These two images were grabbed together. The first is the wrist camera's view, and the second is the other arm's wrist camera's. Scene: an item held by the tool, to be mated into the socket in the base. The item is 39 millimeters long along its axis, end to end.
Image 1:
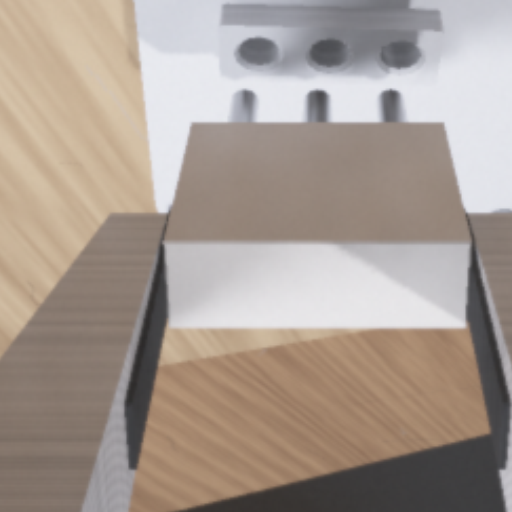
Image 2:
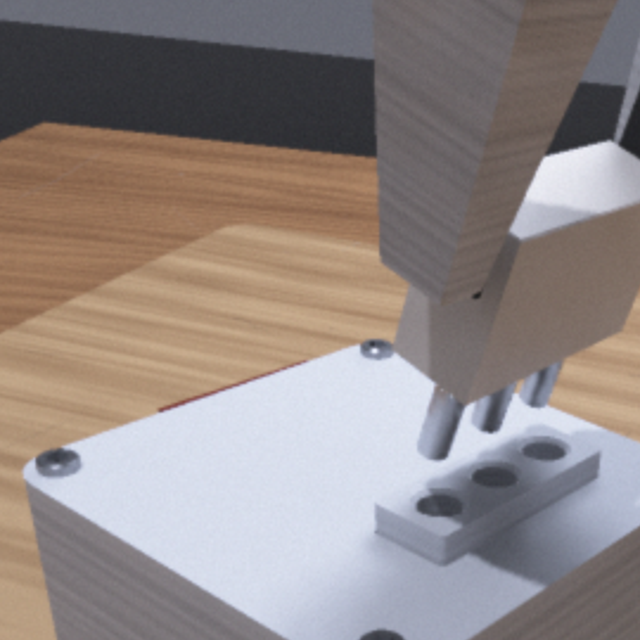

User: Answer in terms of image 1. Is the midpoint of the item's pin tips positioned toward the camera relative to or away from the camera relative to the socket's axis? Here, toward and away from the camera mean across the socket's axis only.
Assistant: away
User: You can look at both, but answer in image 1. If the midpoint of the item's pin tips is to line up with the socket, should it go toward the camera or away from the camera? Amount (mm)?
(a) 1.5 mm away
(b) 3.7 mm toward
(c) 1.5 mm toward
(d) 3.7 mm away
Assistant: b
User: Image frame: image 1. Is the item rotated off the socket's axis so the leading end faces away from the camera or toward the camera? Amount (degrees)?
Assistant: away, 17 deg
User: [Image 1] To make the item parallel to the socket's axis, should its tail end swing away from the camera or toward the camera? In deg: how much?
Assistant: away, 17 deg
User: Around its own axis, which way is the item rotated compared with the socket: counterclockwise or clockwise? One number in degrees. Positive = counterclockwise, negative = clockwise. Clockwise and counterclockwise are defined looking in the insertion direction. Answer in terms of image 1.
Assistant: +2
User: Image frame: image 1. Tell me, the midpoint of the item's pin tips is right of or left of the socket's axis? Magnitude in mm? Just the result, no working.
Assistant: left, 2.1 mm
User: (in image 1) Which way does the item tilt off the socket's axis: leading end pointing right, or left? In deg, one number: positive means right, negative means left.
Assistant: 0
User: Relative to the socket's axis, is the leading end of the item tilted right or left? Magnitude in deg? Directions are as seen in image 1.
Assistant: 0 deg
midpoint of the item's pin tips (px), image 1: [317, 101]
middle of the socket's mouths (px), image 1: [330, 56]
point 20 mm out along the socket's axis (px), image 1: [331, 159]
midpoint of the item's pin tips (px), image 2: [485, 423]
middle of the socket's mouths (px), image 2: [494, 473]
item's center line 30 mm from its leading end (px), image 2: [548, 245]
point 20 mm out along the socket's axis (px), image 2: [502, 346]
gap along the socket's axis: 6.3 mm
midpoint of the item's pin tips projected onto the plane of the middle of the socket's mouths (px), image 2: [483, 460]
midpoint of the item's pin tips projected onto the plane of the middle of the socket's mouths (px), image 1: [317, 71]
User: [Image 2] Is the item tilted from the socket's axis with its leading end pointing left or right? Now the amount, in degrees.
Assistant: left, 14 deg
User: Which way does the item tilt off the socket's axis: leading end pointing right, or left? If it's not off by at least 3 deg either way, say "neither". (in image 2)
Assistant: left
